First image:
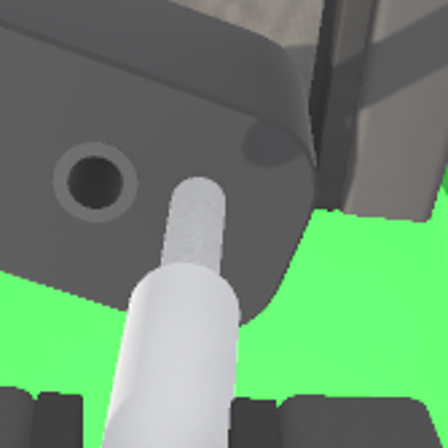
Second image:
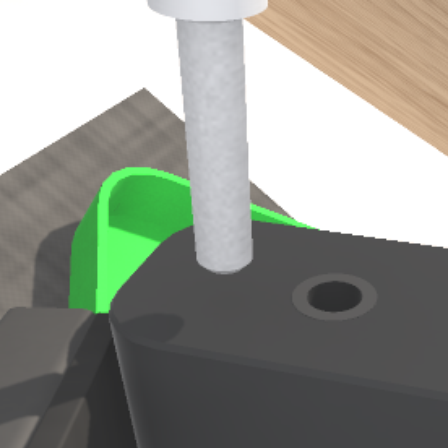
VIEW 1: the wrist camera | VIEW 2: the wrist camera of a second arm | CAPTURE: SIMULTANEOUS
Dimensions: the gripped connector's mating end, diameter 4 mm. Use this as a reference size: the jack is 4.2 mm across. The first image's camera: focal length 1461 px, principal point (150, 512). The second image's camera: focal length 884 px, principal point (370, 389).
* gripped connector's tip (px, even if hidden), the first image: (198, 199)
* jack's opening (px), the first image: (95, 182)
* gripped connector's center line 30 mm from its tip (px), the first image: (171, 411)
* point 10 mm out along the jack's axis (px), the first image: (85, 238)
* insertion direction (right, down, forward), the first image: [0.04, -0.58, 0.82]
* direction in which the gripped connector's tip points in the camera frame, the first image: [0.08, -0.58, 0.81]
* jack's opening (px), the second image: (334, 296)
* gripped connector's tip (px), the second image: (225, 263)
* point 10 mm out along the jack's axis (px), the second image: (331, 173)
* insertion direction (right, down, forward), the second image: [0.00, 0.77, 0.64]
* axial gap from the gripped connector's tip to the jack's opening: 3.3 mm
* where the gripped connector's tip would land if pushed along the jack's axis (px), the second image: (229, 301)
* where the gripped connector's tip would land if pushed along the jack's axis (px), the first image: (199, 182)
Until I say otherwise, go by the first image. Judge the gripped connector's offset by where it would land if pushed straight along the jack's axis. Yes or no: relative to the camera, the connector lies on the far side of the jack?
No
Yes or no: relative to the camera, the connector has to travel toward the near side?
No
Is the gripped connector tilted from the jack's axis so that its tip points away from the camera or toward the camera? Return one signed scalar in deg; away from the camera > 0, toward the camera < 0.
-0.3
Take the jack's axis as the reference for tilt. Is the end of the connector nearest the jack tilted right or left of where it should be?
right
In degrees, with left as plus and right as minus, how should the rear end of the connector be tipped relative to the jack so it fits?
-2.5°
